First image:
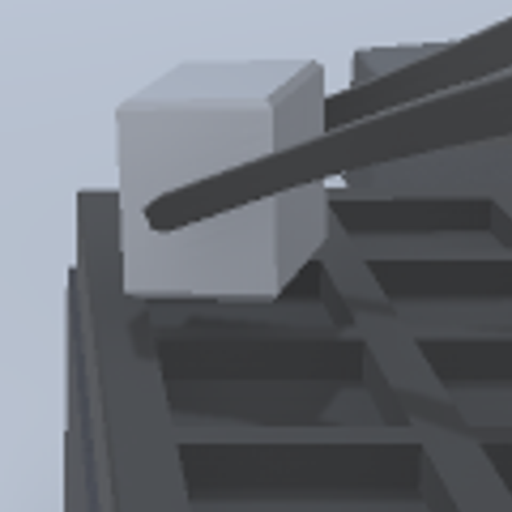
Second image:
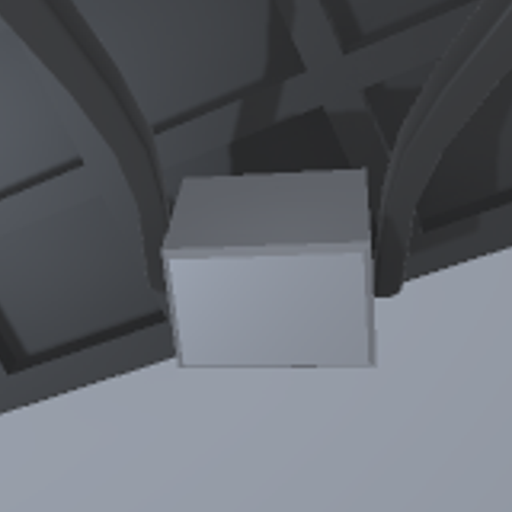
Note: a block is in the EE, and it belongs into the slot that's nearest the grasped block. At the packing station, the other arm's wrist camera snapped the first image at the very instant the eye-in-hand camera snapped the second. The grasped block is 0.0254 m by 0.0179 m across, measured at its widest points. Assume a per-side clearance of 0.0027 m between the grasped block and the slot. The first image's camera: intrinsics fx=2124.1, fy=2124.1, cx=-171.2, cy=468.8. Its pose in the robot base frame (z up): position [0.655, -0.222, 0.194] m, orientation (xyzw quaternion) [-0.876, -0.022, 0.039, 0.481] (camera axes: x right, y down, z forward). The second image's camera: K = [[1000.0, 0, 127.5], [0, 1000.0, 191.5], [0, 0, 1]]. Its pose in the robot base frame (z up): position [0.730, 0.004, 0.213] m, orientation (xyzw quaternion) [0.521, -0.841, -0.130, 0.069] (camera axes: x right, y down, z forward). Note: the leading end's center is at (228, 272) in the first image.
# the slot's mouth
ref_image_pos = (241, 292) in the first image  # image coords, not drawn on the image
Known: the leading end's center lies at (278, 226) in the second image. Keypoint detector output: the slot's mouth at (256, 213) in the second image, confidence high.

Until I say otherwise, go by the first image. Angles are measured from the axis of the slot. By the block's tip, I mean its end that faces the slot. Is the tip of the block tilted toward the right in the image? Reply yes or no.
yes
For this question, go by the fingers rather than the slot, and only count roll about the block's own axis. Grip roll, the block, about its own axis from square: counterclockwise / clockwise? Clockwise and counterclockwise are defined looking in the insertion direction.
Counterclockwise
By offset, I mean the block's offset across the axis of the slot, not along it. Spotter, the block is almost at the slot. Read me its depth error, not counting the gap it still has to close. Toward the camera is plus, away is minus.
+3.1 mm
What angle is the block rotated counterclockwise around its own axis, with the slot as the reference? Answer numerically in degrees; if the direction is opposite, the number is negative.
-20
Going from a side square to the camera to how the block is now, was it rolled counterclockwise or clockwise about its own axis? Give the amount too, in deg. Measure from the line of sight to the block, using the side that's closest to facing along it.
Clockwise, 15 deg
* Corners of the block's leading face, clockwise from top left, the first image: (135, 297), (190, 246), (316, 248), (270, 301)
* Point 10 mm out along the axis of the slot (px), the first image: (244, 211)
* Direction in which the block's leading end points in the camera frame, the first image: [0.09, 0.94, 0.34]
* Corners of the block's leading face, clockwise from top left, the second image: (191, 181), (358, 172), (363, 272), (203, 277)
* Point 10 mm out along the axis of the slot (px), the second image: (249, 242)
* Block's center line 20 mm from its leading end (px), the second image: (270, 299)
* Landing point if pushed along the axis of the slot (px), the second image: (279, 217)
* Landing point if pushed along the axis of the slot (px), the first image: (227, 298)
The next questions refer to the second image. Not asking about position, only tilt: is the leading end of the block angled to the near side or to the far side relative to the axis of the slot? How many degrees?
Near side, 3 deg
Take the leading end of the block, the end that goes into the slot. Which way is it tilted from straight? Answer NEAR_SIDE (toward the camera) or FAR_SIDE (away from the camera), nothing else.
NEAR_SIDE
